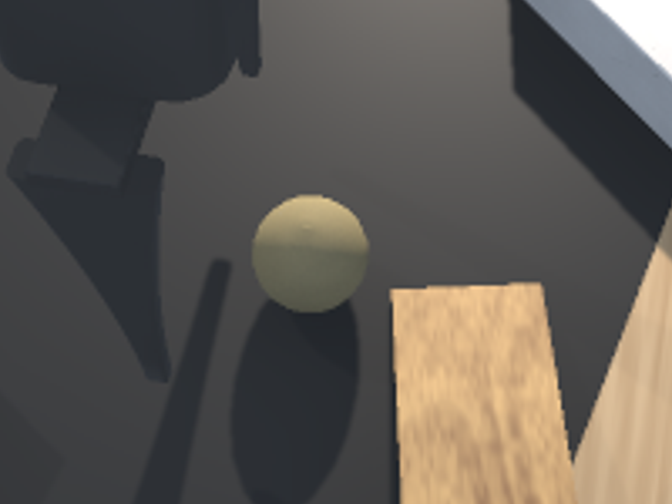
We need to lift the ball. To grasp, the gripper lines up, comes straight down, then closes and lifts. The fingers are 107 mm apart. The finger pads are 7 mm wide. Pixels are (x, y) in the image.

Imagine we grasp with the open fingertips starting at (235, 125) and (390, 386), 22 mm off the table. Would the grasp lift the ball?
Yes.
